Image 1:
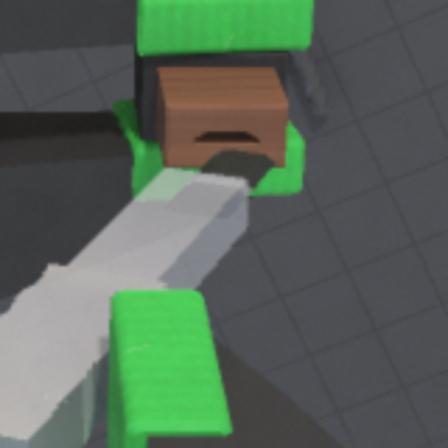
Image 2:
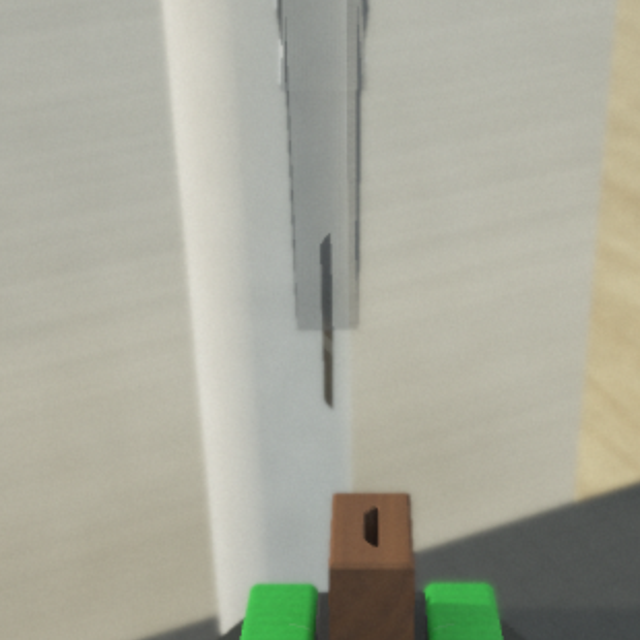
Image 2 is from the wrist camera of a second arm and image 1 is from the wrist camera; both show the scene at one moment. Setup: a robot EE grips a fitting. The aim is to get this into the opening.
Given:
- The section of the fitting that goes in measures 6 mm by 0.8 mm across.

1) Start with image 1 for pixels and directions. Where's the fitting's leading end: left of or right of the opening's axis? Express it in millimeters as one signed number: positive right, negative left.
1.2
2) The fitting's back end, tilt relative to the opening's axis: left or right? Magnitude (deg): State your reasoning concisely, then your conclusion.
Leading end at (245, 155)
30 mm back along its center line: (119, 291)
If it were straight, that would be at (292, 303)
The difference has a component of 163.3 px left
At about 13.02 px/mm, that's 163.3 / 13.02 = 12.5 mm
Its back end leans asin(12.5 / 30) = 25° that way, so its leading end points right
Answer: Left, 25 degrees
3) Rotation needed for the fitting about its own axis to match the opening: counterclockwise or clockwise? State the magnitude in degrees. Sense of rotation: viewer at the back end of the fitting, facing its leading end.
Clockwise, 3 degrees
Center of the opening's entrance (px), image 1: (226, 138)
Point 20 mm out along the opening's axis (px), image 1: (251, 221)
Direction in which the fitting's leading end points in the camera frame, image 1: [0.43, -0.33, 0.84]
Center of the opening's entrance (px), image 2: (371, 525)
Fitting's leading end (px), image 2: (328, 382)
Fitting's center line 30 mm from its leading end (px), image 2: (322, 67)
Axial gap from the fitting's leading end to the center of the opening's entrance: 12.9 mm
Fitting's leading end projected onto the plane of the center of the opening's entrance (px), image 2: (330, 524)
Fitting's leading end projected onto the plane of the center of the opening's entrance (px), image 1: (229, 105)
